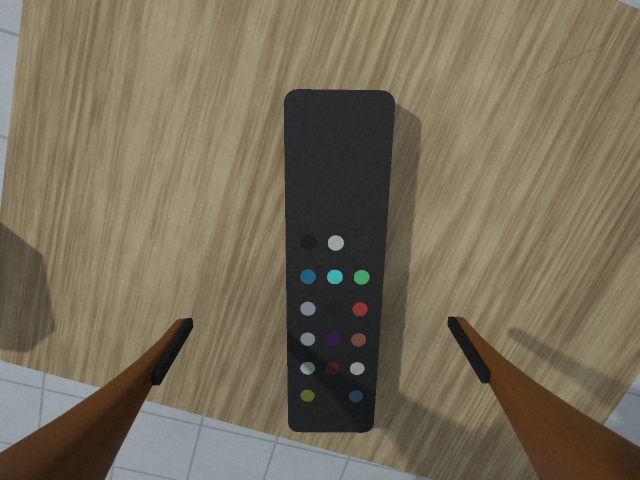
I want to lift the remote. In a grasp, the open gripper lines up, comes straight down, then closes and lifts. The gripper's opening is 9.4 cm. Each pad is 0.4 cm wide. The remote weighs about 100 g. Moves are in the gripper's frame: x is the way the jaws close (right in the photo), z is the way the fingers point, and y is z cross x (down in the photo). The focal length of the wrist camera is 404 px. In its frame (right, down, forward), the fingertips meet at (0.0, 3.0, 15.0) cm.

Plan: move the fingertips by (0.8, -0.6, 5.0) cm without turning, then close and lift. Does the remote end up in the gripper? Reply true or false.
true

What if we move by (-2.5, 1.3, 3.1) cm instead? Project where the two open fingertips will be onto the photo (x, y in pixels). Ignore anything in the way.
(162, 314) and (369, 312)

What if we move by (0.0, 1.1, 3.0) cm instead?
(215, 311) and (424, 309)

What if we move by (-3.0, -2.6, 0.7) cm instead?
(109, 251) and (366, 249)

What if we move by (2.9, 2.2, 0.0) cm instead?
(274, 372) and (517, 370)
